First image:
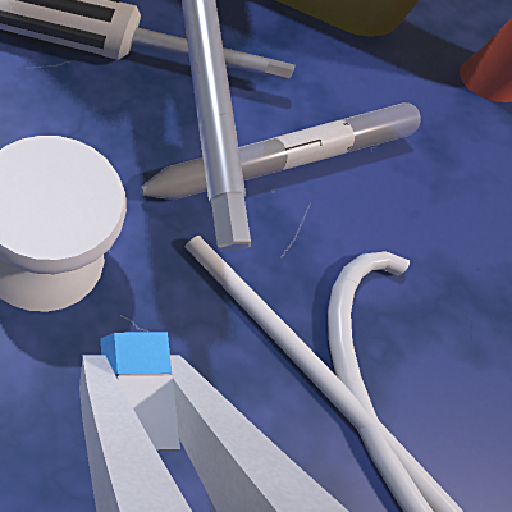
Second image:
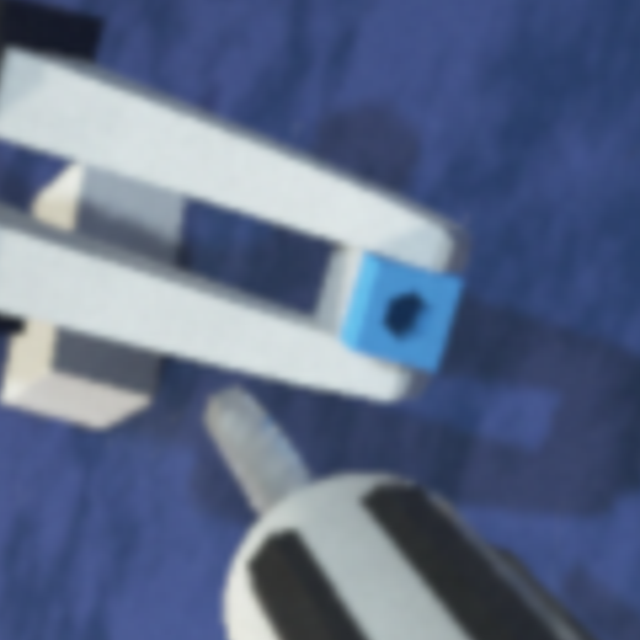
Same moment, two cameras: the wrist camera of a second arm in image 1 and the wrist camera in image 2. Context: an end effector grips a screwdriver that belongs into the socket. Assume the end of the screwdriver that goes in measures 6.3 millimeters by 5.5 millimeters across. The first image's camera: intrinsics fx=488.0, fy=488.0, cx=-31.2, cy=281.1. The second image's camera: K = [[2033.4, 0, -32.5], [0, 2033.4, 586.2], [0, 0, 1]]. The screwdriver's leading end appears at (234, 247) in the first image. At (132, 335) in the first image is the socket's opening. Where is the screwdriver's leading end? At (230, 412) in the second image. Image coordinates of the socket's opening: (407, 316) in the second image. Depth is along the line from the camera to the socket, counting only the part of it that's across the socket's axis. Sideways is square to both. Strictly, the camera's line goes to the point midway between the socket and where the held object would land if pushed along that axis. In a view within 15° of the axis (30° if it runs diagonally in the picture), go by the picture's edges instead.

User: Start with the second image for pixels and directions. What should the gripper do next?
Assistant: Shift the screwdriver 23.1 mm right and 8.5 mm toward the top of the picture. Then push it straight in.
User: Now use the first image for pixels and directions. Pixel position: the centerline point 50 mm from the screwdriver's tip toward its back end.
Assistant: (201, 21)
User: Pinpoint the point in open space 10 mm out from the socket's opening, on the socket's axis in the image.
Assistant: (128, 291)
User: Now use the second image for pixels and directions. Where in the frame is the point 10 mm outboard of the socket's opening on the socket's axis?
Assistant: (428, 332)
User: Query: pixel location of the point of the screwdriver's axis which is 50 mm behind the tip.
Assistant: (314, 537)
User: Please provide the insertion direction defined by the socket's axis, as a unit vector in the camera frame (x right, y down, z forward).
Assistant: [-0.03, -0.30, 0.95]
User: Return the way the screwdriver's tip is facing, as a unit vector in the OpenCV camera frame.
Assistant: [-0.03, -0.31, 0.95]
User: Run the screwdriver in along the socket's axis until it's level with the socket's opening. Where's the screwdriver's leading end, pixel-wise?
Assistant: (213, 387)
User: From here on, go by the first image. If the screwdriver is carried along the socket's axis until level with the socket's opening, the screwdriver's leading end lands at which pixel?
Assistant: (245, 319)
